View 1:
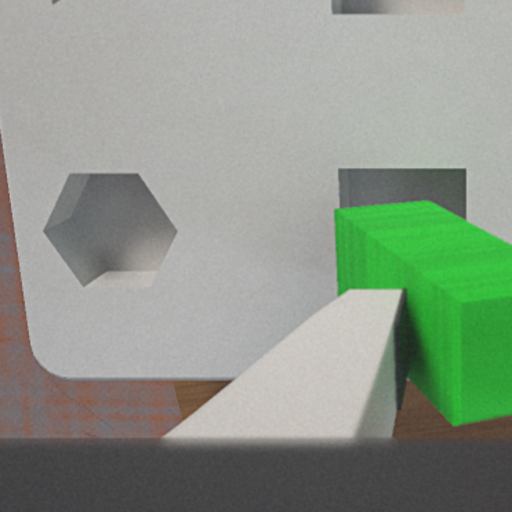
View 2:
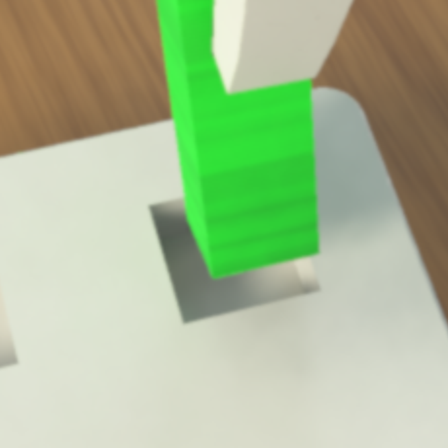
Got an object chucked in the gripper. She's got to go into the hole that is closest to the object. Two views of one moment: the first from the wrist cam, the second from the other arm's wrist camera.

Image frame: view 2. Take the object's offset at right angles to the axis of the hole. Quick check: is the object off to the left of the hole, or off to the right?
It's off to the right.
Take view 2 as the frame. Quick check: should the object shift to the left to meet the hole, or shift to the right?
It should shift to the left.
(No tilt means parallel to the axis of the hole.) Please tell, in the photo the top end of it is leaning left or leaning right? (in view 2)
left
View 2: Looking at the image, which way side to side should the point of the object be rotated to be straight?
Left
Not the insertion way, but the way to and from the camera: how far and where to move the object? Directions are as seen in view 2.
2.6 mm farther from the camera
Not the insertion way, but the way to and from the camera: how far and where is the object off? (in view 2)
2.6 mm too close to the camera
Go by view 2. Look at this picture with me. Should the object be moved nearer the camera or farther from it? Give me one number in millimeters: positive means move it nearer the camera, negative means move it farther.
-2.6 mm
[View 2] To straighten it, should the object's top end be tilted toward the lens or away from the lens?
Toward the lens, 24 degrees.
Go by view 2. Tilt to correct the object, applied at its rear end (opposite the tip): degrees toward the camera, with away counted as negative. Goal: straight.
24°
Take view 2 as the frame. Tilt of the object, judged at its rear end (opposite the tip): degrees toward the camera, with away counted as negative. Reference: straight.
-24°
